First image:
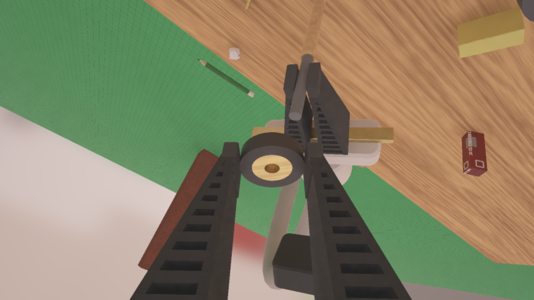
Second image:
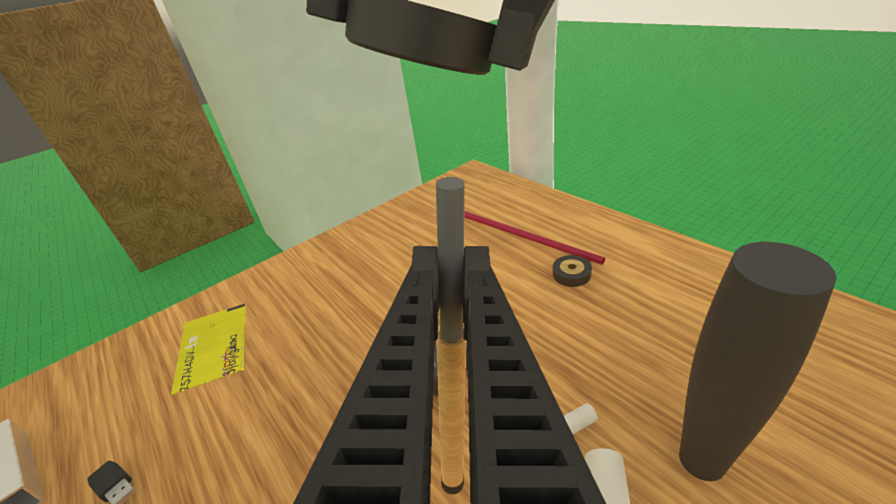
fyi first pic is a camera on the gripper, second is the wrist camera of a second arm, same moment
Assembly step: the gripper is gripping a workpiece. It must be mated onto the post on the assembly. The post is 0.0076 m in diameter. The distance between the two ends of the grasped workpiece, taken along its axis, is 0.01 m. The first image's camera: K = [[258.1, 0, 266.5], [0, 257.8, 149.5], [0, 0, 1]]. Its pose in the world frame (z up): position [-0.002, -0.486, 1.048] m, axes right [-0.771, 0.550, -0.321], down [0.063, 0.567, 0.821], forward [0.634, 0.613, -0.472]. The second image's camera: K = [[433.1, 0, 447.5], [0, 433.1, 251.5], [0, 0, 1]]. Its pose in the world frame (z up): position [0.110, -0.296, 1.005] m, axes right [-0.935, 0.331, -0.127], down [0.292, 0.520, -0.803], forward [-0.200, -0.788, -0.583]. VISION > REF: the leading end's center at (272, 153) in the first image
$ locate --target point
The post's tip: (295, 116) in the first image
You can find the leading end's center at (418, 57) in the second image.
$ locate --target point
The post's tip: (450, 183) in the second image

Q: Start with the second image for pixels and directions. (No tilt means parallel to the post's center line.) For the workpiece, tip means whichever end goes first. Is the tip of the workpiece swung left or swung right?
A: It's swung left.
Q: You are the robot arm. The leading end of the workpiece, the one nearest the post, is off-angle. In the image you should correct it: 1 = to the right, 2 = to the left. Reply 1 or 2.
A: 1
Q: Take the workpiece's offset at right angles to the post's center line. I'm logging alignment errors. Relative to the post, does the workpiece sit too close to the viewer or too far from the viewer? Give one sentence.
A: It sits too far from the viewer.
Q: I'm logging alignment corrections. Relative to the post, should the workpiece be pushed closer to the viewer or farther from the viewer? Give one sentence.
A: It should be pushed closer to the viewer.
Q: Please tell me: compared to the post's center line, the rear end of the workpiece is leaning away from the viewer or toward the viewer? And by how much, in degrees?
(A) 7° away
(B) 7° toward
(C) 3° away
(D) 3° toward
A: A
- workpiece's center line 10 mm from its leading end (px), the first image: (272, 168)
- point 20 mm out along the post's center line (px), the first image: (289, 143)
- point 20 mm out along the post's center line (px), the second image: (449, 104)
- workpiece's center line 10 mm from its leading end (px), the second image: (427, 7)
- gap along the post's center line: 29.8 mm
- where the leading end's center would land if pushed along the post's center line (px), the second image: (424, 177)
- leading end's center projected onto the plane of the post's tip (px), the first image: (282, 112)
